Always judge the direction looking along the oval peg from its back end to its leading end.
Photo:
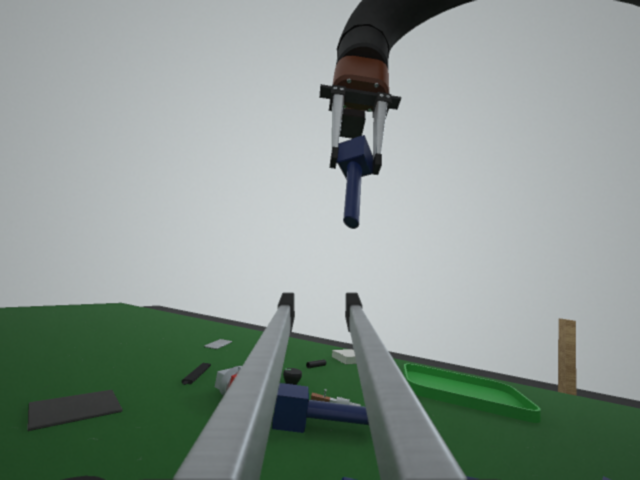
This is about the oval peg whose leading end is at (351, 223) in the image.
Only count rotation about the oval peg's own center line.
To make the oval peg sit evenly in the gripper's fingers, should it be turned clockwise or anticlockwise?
Anticlockwise

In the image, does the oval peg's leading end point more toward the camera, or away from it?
Toward
